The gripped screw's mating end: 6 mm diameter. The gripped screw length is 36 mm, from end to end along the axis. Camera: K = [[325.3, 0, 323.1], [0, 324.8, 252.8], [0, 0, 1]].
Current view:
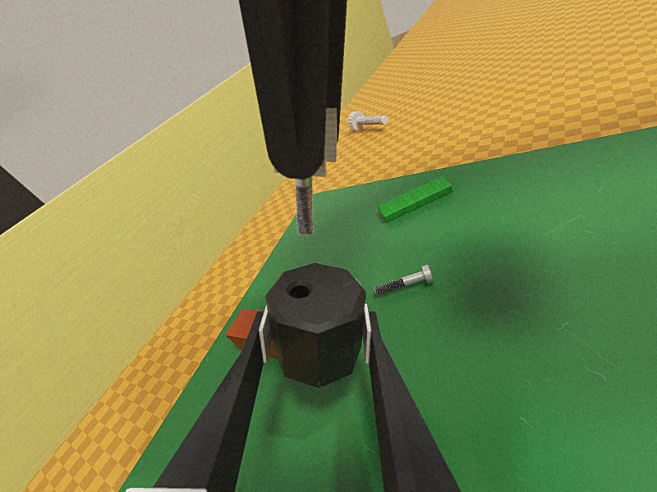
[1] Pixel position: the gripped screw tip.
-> (305, 232)
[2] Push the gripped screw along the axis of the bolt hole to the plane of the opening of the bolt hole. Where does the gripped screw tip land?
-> (307, 278)
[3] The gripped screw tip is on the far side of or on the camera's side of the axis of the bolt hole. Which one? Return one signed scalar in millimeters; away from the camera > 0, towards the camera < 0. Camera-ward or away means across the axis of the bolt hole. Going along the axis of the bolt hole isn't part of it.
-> 6.1
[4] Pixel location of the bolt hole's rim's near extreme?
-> (299, 295)
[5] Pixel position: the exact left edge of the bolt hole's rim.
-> (289, 289)
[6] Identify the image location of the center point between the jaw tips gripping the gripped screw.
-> (306, 166)
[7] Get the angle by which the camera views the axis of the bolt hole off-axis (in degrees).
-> 48
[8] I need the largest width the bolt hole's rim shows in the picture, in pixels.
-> 20
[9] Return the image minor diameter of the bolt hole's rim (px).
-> 13
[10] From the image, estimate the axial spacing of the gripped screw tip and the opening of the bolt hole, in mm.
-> 22.1
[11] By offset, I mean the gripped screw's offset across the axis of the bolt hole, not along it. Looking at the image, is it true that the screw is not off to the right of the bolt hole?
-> No
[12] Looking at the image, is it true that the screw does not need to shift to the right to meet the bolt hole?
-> Yes
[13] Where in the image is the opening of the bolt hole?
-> (299, 289)
